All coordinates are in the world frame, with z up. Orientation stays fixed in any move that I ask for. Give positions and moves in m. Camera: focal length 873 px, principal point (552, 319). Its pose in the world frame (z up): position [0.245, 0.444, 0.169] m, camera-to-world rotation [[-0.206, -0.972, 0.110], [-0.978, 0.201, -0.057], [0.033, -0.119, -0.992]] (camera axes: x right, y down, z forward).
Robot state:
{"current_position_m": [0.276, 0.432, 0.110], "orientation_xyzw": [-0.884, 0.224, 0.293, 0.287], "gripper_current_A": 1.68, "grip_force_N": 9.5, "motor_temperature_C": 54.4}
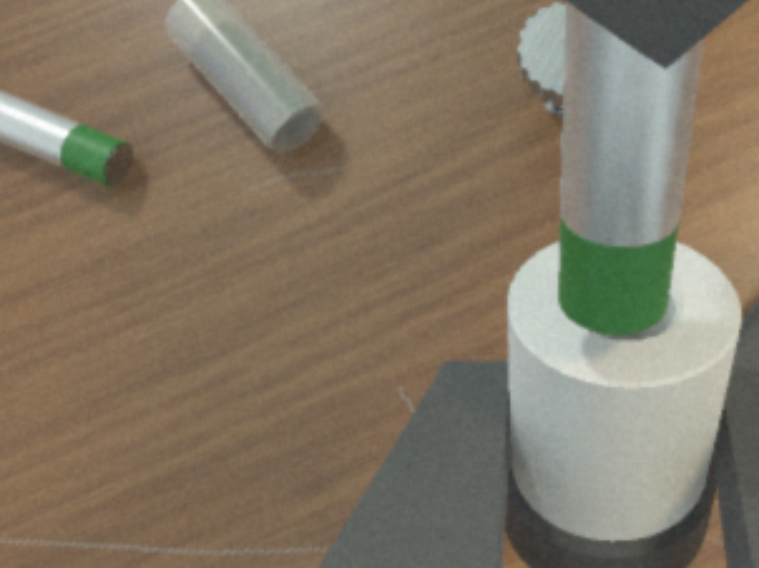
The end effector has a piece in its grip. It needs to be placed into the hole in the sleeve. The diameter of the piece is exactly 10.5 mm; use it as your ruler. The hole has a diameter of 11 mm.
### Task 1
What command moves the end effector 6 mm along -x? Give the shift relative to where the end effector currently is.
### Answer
[-0.006, 0.000, 0.000]

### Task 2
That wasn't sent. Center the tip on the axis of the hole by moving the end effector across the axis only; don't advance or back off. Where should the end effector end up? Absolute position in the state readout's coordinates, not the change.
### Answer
[0.281, 0.429, 0.106]
